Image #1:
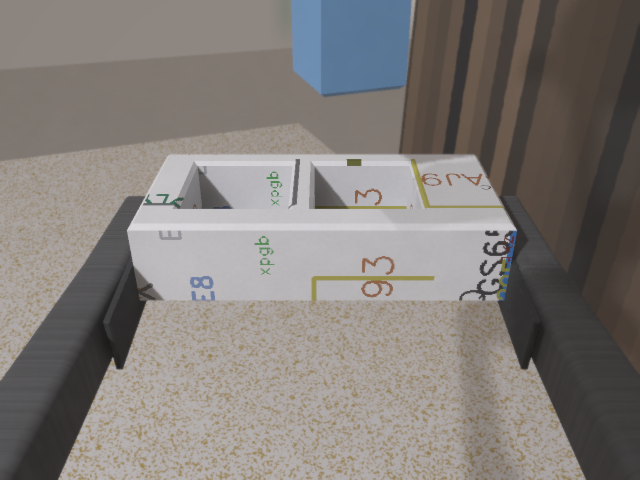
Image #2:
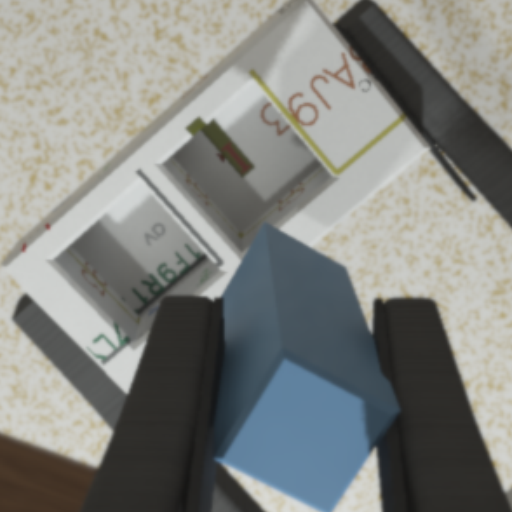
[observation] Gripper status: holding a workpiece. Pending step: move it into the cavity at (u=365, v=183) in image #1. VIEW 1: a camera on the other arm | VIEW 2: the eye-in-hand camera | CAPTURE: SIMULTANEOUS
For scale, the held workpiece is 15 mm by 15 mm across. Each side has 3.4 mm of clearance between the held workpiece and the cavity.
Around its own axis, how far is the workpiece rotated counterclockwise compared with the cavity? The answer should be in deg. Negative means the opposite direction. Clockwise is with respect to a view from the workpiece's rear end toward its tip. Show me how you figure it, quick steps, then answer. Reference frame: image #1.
Across its tip, its midline runs from (310, 85) to (382, 77)
Matched to the cavity, that would run from (308, 81) to (386, 81)
So it's rolled about 19° counterclockwise
So: 19
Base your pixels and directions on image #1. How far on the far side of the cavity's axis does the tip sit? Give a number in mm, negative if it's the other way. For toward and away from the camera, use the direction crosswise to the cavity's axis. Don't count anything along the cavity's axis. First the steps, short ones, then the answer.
Tip at (347, 81), cavity at (365, 183)
Gap along the axis ≈ 25.8 mm
Pushed straight in, it lands at (344, 212)
Its miss has a component of 29.8 px towards the camera
Scale that way ≈ 2.23 px/mm
Offset = 29.8 / 2.23 = 13.4 mm
So: -13.4
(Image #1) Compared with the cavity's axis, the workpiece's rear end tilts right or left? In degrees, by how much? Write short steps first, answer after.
Tip at (347, 81)
10 mm back along its center line: (348, 21)
If it were straight, that would be at (348, 21)
The difference has a component of 0.0 px right
At about 6.06 px/mm, that's 0.0 / 6.06 = 0.0 mm
Its rear end leans asin(0.0 / 10) = 0° that way
So: 0°
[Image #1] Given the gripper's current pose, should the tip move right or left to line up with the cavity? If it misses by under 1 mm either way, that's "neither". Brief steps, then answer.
Tip at (347, 81), cavity at (365, 183)
Gap along the axis ≈ 25.8 mm
Pushed straight in, it lands at (344, 212)
Its miss has a component of 19.5 px left
Scale that way ≈ 4.92 px/mm
Offset = 19.5 / 4.92 = 4.0 mm
So: Right
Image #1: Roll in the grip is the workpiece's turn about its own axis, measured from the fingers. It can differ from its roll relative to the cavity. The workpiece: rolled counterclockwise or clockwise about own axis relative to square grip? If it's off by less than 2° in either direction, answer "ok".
Clockwise
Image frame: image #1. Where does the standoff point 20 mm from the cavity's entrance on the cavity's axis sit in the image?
(368, 91)
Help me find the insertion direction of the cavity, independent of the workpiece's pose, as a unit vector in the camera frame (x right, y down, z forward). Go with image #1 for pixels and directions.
[0.00, 0.86, 0.50]
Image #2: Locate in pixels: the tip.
(281, 282)
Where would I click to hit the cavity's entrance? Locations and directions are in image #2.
(247, 170)
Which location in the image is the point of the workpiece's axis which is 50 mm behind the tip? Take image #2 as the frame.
(301, 406)
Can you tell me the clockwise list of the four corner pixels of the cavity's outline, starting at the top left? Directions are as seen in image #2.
(161, 164), (254, 83), (333, 177), (241, 254)
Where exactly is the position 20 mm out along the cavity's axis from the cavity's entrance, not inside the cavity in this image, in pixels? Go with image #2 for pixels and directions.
(249, 194)
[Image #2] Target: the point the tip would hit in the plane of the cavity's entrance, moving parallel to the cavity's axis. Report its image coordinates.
(275, 242)
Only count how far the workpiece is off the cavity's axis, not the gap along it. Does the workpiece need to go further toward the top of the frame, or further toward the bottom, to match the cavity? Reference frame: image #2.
Further toward the top
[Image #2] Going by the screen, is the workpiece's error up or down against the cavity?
The error is down on the screen.
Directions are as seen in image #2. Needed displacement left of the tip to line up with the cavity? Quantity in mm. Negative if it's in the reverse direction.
4.9
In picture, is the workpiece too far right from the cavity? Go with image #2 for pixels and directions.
Yes
